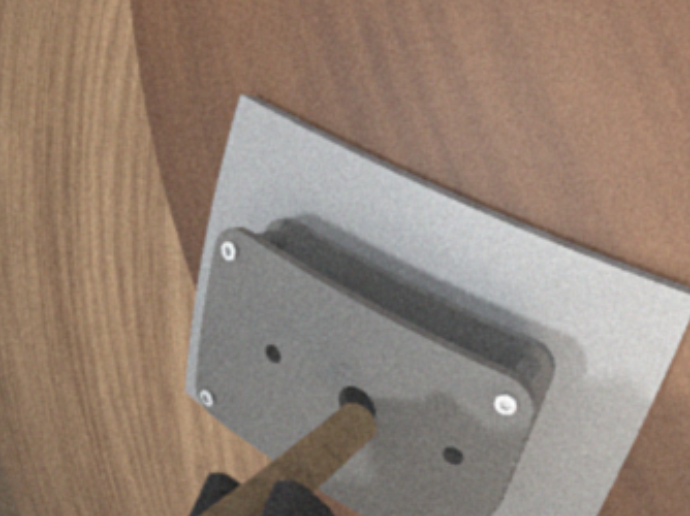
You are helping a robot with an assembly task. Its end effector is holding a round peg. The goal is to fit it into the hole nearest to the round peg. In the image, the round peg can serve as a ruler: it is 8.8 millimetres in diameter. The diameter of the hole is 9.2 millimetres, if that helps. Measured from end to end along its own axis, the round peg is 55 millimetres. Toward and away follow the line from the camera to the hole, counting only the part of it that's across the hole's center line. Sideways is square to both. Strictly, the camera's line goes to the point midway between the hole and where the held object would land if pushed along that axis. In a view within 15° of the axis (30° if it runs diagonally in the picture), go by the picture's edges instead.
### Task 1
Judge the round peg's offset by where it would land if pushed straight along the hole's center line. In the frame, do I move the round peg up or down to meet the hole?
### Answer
up
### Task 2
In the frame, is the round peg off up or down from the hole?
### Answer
down
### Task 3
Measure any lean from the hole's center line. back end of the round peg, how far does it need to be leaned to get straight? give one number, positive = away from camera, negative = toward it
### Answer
-2°
